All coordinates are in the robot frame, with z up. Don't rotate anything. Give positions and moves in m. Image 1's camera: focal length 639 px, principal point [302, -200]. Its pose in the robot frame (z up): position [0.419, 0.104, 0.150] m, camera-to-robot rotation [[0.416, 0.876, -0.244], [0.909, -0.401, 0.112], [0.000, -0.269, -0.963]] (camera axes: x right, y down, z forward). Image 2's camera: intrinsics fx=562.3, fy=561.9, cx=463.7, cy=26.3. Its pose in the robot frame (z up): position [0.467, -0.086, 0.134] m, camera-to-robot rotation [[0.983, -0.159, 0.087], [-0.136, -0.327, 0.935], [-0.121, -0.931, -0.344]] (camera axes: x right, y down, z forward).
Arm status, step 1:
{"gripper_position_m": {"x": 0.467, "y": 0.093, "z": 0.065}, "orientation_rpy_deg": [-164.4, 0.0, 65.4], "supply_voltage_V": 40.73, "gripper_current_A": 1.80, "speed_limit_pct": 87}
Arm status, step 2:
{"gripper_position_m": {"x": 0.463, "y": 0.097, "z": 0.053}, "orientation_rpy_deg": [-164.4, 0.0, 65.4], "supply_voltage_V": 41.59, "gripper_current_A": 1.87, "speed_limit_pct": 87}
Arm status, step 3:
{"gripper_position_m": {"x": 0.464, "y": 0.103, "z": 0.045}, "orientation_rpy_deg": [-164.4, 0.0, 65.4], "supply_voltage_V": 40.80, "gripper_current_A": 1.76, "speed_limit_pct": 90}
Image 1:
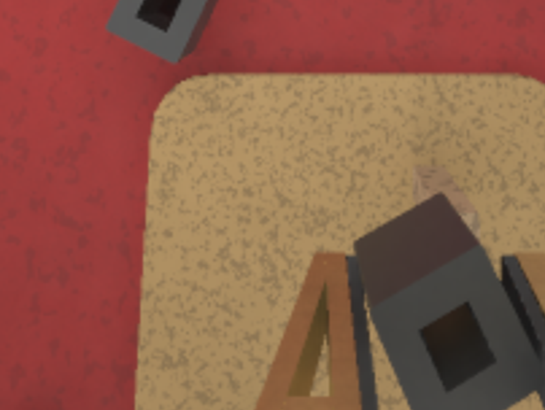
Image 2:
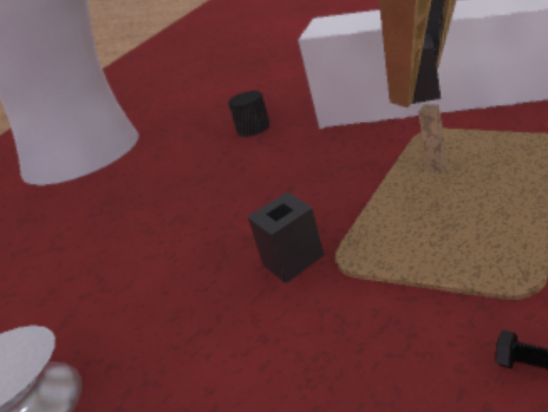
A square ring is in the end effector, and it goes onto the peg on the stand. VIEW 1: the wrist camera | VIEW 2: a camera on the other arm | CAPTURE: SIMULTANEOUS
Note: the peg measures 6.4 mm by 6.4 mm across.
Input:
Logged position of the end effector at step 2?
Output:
{"x": 0.463, "y": 0.097, "z": 0.053}
